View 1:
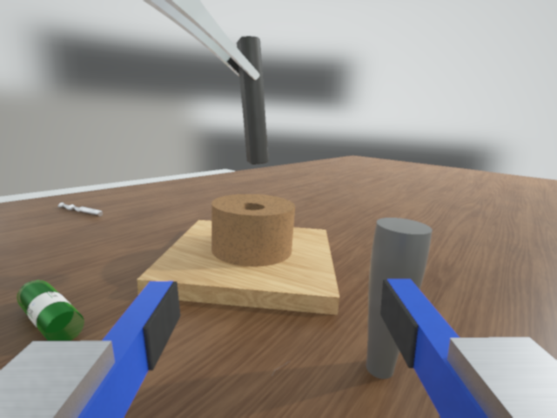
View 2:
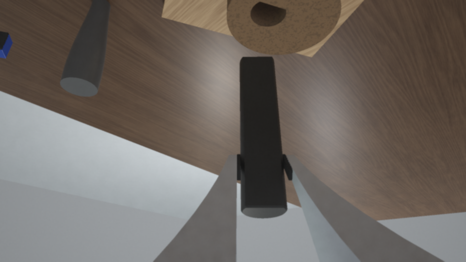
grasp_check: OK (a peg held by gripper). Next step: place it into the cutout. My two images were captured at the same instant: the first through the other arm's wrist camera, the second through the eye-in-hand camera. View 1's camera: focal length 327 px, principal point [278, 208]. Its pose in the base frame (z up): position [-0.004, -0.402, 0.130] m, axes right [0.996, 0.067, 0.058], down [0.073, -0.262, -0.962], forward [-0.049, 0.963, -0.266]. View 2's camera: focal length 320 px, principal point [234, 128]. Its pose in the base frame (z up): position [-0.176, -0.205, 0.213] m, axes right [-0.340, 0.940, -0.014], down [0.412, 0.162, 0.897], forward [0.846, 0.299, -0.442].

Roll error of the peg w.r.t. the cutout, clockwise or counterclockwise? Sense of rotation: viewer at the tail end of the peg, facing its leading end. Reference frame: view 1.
Counterclockwise
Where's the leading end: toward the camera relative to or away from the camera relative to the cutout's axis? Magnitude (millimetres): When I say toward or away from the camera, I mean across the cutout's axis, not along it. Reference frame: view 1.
7.6 mm toward
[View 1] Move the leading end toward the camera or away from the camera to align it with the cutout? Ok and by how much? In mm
7.6 mm away
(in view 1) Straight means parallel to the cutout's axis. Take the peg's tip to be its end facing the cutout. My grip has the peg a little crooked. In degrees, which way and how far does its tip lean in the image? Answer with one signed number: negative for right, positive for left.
-7°
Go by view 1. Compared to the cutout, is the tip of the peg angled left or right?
Right.
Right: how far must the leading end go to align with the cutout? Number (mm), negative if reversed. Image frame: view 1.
-2.5
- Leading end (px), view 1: [256, 162]
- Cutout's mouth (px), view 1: [251, 206]
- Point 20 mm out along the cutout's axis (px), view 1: [252, 183]
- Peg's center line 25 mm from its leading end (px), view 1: [253, 130]
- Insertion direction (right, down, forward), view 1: [-0.06, 0.96, 0.27]
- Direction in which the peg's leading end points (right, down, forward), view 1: [0.06, 0.96, 0.29]
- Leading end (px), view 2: [256, 62]
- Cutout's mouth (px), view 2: [268, 13]
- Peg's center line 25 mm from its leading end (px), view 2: [258, 96]
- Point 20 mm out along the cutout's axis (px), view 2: [269, 37]
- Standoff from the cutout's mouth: 38.5 mm
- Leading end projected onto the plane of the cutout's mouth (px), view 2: [255, 14]
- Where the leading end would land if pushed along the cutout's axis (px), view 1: [254, 208]
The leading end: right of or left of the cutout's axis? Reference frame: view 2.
Left
